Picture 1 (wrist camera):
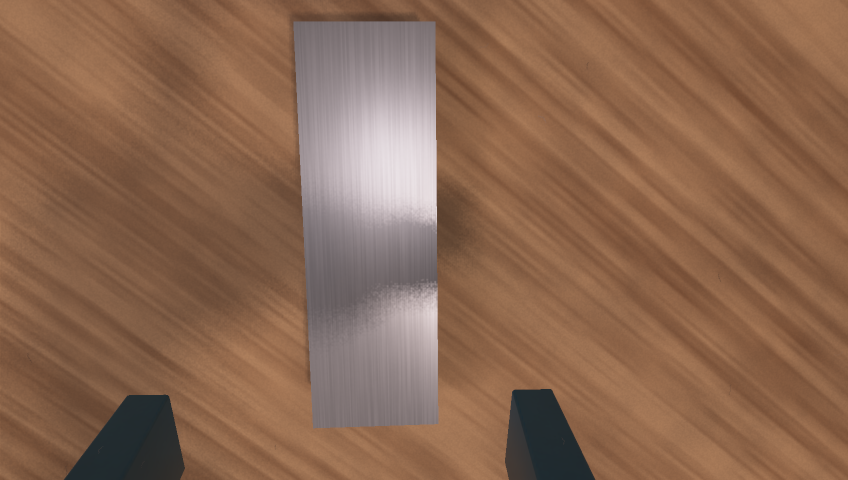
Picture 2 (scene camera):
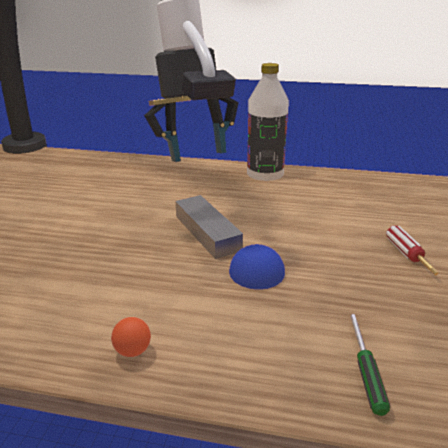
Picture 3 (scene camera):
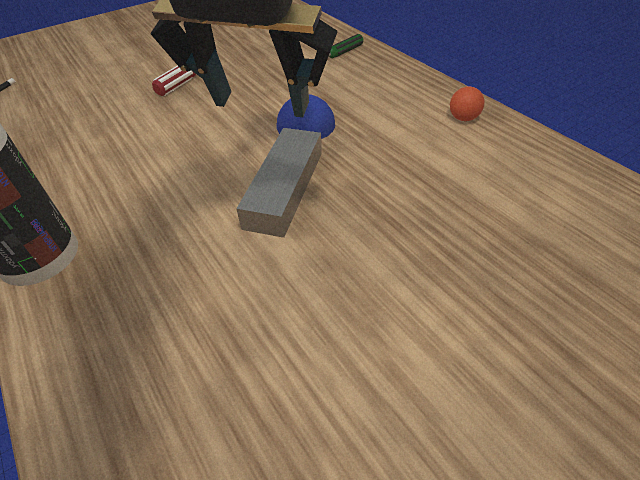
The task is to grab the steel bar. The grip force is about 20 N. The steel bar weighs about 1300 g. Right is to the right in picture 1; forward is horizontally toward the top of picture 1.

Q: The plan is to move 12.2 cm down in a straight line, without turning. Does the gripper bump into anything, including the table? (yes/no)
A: yes
